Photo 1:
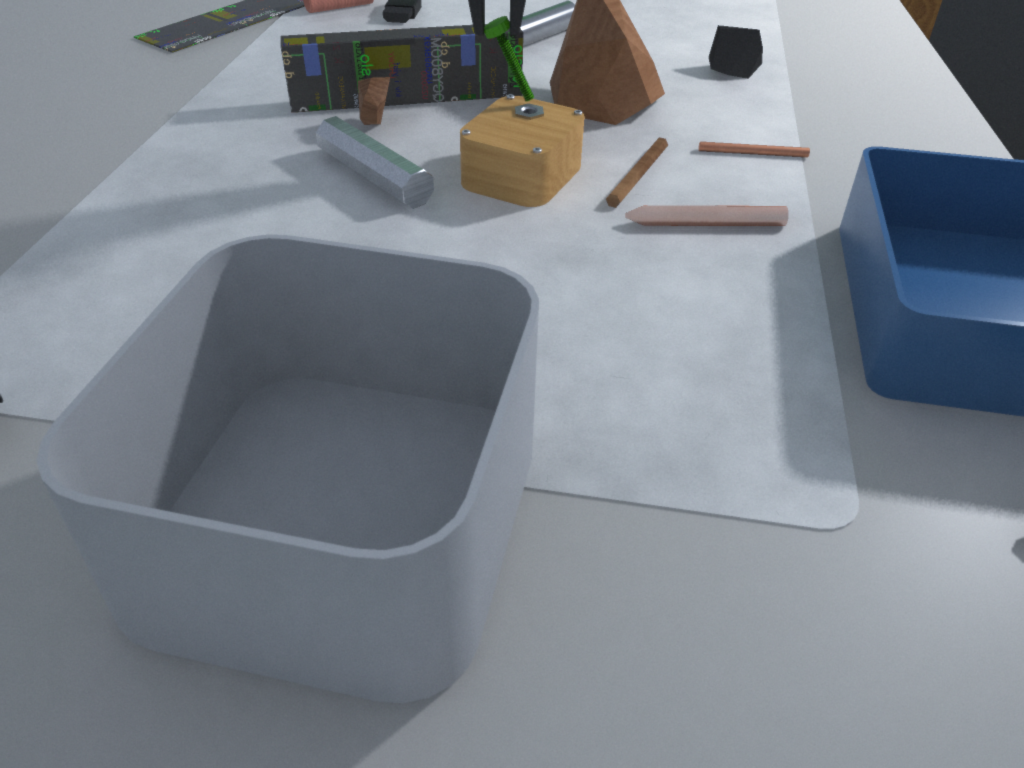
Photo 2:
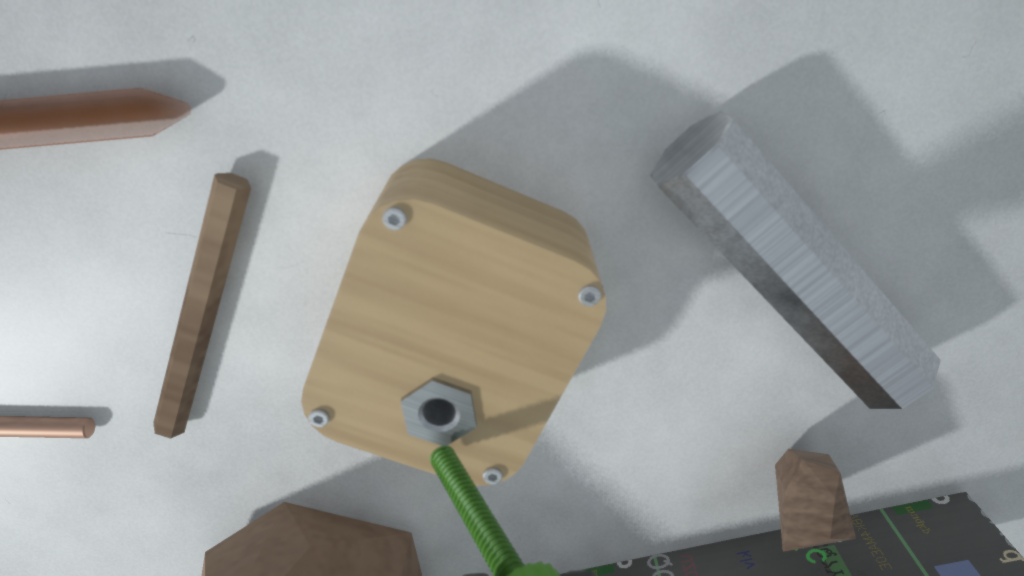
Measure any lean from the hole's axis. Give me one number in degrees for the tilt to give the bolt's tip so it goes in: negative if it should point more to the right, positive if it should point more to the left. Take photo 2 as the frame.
-25.9°
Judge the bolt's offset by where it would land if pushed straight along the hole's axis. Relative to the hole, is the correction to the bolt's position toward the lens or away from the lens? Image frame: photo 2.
Toward the lens
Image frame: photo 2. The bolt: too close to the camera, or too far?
Too far
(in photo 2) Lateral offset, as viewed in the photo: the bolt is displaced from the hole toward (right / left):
Right
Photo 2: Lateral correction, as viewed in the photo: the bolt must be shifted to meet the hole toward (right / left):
Left
